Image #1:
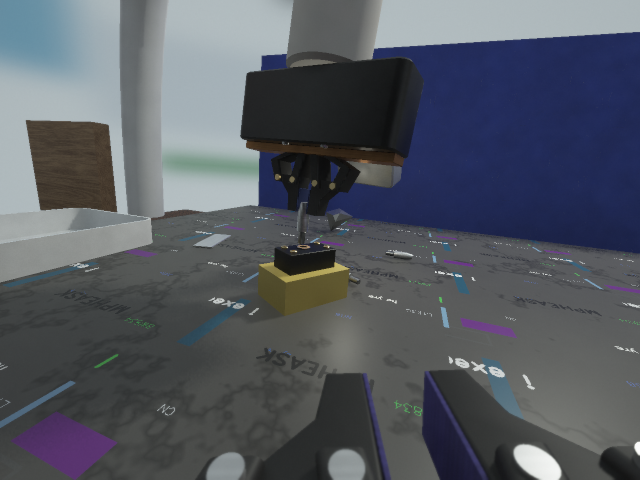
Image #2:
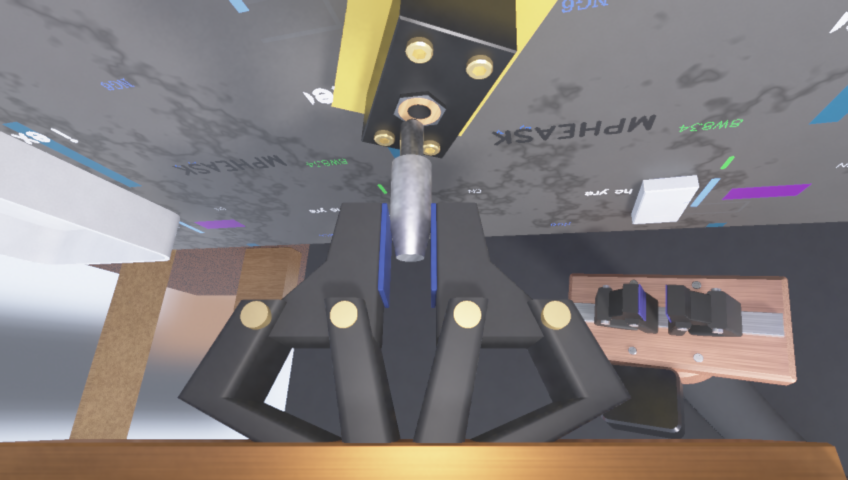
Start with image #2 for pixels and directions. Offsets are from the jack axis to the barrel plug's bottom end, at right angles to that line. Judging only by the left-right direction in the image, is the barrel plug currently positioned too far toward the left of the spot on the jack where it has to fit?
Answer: Yes

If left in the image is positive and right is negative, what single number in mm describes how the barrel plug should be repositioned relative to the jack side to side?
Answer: -1.5 mm

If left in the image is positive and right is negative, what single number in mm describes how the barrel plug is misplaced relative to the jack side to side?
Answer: +1.5 mm

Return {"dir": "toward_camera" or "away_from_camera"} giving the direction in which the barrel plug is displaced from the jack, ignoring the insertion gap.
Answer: {"dir": "away_from_camera"}

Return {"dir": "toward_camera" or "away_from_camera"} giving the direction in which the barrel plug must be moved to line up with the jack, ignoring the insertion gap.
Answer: {"dir": "toward_camera"}

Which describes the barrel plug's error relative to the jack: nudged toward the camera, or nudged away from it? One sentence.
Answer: It's nudged away from the camera.

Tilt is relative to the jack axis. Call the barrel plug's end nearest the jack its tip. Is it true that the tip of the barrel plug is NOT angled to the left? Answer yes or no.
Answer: no
